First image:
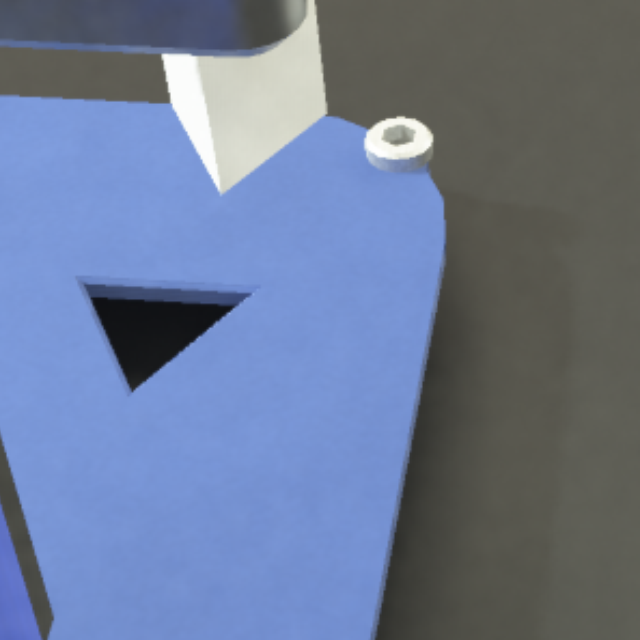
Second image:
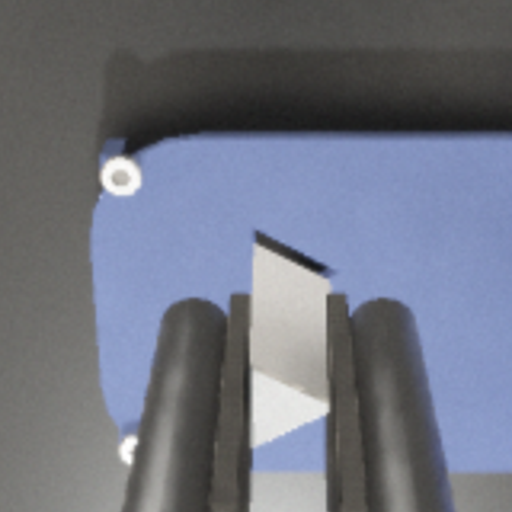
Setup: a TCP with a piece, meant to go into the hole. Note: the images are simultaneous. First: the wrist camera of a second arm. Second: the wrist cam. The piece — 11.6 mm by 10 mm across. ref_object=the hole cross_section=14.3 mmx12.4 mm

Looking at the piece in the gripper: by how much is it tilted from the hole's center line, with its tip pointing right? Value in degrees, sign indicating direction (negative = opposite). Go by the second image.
-0.5
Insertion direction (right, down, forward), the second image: [0.00, -0.33, 0.94]
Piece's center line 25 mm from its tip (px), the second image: (280, 402)
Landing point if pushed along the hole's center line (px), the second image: (280, 216)

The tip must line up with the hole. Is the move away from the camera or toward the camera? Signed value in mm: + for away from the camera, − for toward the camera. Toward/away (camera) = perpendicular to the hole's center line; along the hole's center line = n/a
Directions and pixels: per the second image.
9
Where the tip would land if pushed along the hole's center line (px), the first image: (270, 322)
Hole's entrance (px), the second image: (282, 271)

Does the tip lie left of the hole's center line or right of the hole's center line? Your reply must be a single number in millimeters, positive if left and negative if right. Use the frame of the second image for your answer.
0

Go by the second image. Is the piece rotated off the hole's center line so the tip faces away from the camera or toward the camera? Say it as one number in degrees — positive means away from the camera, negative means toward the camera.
0.1
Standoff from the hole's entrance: 17 mm
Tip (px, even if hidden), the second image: (279, 279)
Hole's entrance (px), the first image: (155, 317)
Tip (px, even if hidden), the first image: (241, 141)

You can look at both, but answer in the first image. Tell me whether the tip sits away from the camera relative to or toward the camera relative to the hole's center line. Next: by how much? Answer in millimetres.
Toward, 3 mm

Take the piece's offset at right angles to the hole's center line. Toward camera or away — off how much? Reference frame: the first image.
3 mm toward the camera.
